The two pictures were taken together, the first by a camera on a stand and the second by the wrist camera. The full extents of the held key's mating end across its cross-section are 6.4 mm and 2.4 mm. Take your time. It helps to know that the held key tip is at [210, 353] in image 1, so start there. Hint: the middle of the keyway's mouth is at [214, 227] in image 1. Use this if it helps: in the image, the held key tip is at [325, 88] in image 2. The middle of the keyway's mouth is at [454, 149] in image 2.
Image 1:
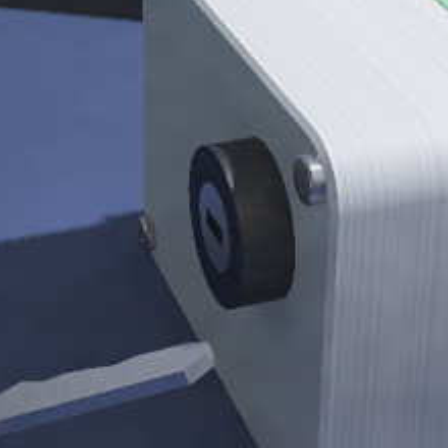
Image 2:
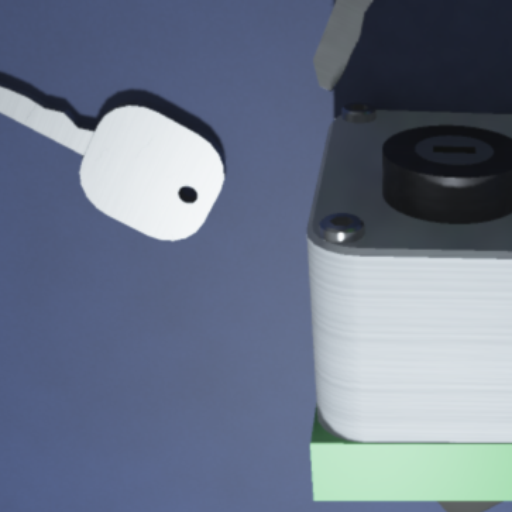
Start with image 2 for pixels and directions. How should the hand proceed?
Swing the held key's rear end 23 degrees left and 23 degrees to the near side, pivoting on its tip. Shift the held key 20.1 mm right and 5.4 mm to the near side. Then slide it straight in.
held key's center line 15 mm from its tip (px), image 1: [100, 383]
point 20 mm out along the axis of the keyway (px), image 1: [72, 253]
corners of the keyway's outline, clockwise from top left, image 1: [206, 205], [223, 230], [222, 248], [206, 223]
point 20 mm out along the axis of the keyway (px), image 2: [459, 18]
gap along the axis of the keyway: 7.5 mm
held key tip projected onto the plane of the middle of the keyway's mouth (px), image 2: [327, 134]
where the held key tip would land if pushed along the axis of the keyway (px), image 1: [266, 341]
